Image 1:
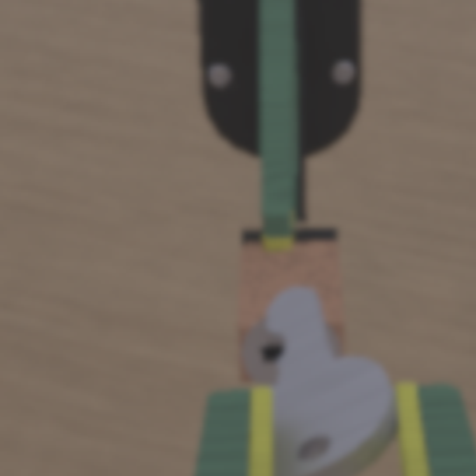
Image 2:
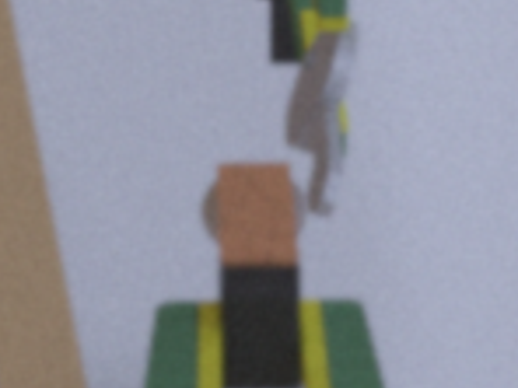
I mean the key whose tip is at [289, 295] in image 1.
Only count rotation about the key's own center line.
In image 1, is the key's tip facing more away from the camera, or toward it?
Away
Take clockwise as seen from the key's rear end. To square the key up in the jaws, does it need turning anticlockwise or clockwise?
Clockwise
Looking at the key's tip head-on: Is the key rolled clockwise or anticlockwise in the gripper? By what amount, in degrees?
Clockwise, 23 degrees
